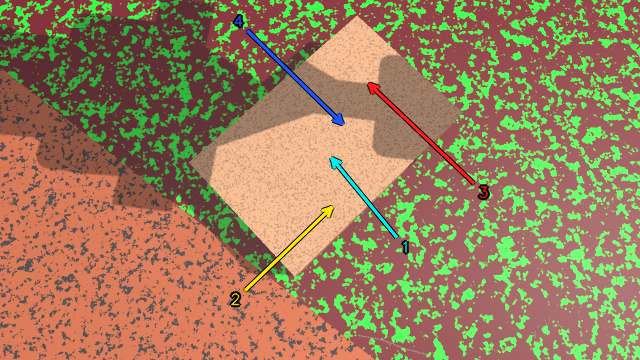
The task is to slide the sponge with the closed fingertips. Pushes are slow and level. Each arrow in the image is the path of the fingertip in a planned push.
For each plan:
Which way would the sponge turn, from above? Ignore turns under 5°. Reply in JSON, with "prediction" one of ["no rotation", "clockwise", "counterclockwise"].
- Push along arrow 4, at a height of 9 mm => {"prediction": "clockwise"}
